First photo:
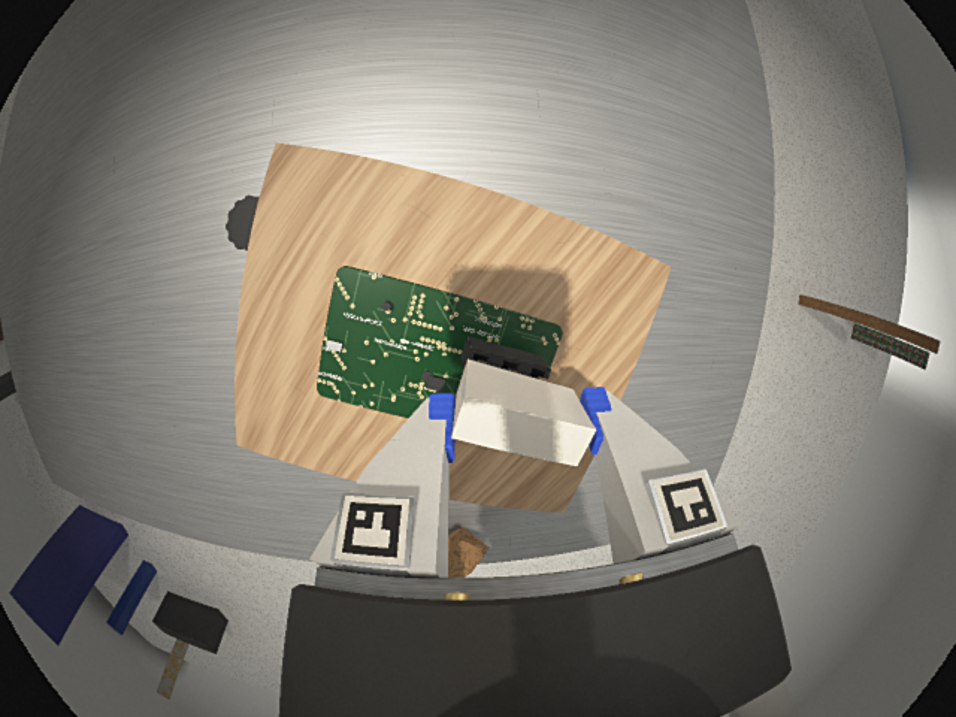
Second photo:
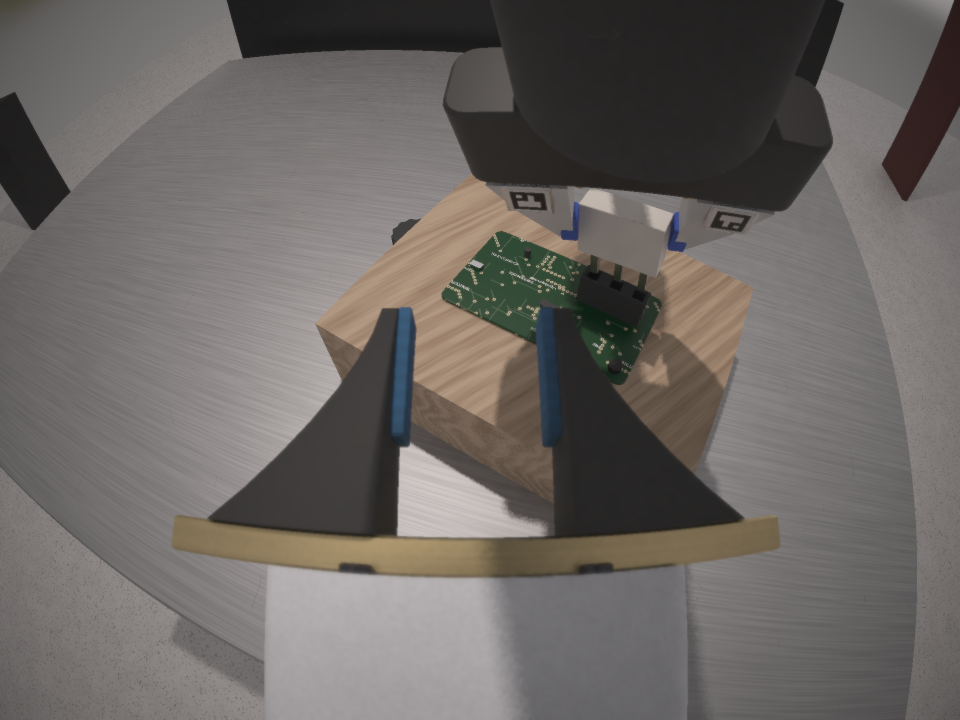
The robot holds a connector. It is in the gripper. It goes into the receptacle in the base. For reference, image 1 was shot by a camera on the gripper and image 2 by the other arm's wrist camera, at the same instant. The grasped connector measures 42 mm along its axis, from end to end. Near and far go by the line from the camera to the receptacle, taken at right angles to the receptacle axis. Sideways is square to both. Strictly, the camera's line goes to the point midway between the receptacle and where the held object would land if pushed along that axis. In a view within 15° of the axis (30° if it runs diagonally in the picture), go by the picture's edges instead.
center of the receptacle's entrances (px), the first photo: (509, 370)
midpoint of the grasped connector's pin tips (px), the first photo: (511, 373)
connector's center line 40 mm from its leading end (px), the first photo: (524, 431)
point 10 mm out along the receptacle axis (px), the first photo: (514, 379)
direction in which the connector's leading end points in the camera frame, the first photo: [-0.03, -0.34, 0.94]
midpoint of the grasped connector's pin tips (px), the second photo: (618, 278)
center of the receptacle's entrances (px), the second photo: (616, 284)
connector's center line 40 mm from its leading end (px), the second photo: (626, 212)
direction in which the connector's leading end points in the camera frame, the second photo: [0.13, 0.54, 0.83]
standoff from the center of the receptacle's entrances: 3.9 mm
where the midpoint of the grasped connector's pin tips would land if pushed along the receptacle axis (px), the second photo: (616, 284)
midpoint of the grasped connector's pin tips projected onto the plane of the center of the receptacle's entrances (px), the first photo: (509, 369)

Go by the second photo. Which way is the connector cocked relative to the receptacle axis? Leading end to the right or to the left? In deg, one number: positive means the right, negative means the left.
6

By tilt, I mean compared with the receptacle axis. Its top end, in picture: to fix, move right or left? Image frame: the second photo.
right

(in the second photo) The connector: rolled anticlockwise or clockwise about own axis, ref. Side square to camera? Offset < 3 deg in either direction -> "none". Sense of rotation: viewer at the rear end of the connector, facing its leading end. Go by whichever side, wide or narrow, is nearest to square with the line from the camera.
clockwise

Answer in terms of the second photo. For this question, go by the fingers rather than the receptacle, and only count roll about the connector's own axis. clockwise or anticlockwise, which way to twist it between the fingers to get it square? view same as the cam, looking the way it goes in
anticlockwise

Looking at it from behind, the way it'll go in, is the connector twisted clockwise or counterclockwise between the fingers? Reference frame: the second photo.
clockwise

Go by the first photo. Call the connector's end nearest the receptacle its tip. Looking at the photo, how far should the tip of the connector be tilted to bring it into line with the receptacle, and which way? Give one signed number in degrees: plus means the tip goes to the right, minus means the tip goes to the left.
-6°

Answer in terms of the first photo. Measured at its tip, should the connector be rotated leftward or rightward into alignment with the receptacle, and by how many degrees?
Leftward, 6°
